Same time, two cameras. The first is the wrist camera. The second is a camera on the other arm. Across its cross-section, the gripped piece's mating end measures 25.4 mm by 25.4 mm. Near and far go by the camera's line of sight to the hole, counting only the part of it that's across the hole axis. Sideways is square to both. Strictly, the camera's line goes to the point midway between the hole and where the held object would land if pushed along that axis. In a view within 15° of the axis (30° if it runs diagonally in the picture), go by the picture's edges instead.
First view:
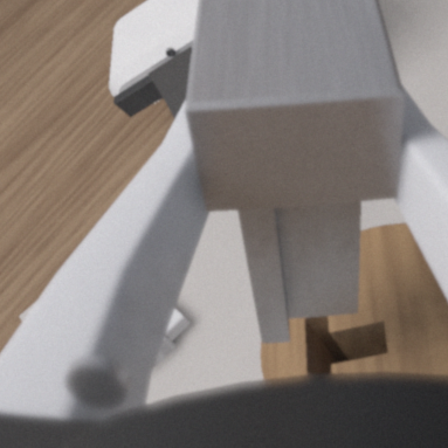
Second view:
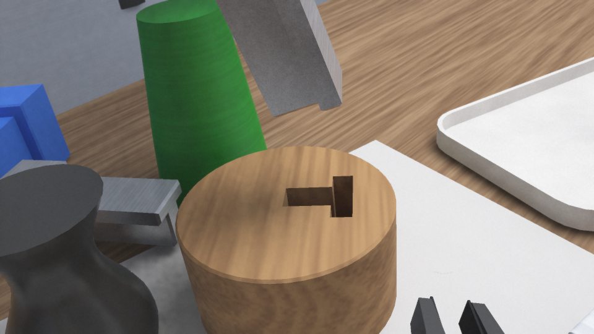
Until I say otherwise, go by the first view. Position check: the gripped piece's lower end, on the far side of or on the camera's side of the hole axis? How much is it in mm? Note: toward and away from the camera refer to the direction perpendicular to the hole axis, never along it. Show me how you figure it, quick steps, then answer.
The first view: tip at (308, 302), hole at (345, 345)
The second view: tip at (309, 101), hole at (318, 196)
Let g be the gap along the axis, d the offset away from the first view's camera, and s the offset to the right in the first view
s ≈ -1.6 mm
In the first view it looks 15.4 mm out along the axis: 0.5 g + 0.87 d + 0.01 s = 15.4
In the second view it looks 33.3 mm out along the axis: 0.81 g - 0.56 d - 0.19 s = 33.3
Solving: g = 37.9 mm, d = -4.1 mm
Final answer: 4.1 mm to the camera's side

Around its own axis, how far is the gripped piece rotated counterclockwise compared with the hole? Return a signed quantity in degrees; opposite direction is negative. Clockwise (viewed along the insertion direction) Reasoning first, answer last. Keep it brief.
Across its tip, its midline runs from (266, 305) to (351, 299)
Matched to the hole, that would run from (266, 304) to (351, 299)
So it's rolled about 1° counterclockwise
Final answer: +1

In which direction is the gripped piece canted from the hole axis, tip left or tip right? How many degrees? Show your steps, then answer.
Tip at (308, 302)
50 mm back along its center line: (300, 182)
If it were straight, that would be at (235, 195)
The difference has a component of 60.8 px right
At about 4.59 px/mm, that's 60.8 / 4.59 = 13.2 mm
Its tail end leans asin(13.2 / 50) = 15° that way, so its tip points left
Final answer: 15° left

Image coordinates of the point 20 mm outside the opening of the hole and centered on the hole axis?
(326, 318)

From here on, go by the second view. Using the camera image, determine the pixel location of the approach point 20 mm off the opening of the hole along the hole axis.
(313, 151)

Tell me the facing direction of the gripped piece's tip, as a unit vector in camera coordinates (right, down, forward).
[0.38, 0.78, 0.50]

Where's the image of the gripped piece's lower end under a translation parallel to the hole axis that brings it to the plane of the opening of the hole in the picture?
(318, 189)

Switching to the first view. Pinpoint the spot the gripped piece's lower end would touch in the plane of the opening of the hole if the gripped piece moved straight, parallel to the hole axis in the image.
(347, 357)
